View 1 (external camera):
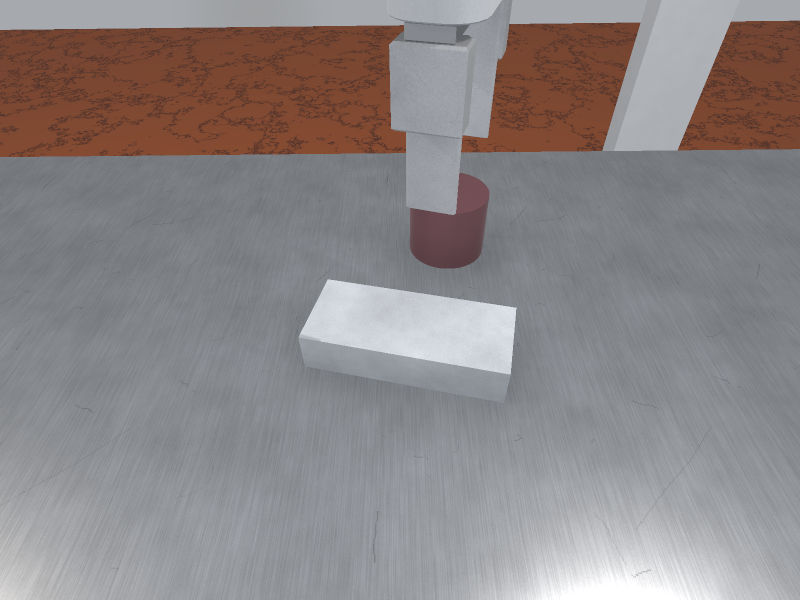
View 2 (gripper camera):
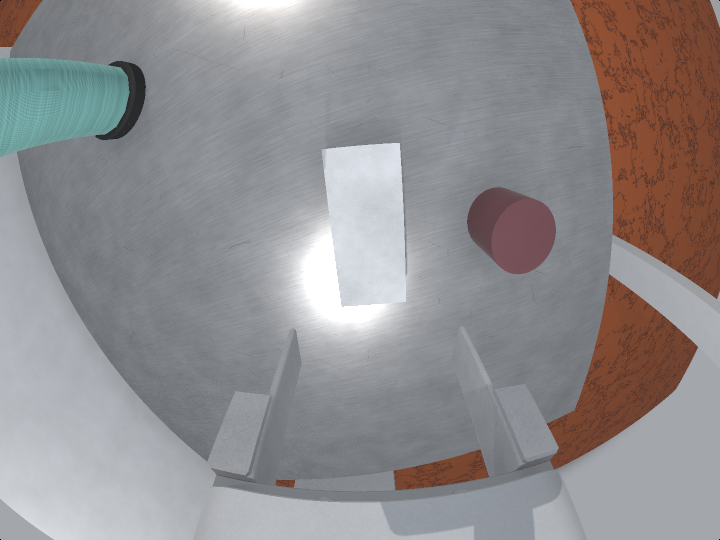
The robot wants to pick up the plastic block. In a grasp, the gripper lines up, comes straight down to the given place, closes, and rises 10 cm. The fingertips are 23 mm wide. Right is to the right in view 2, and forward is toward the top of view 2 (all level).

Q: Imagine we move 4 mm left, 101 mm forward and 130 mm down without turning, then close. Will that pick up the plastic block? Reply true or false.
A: false

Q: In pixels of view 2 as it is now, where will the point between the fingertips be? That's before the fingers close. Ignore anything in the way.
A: (365, 131)
